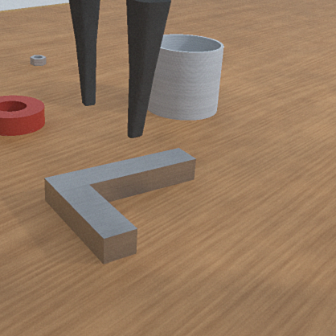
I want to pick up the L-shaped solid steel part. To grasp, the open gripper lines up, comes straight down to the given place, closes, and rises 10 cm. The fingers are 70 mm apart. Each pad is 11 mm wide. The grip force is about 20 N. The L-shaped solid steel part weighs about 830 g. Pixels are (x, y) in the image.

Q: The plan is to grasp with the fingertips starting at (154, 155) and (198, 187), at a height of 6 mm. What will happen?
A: It swings in the fingers, since they grip too far from its center of mass.
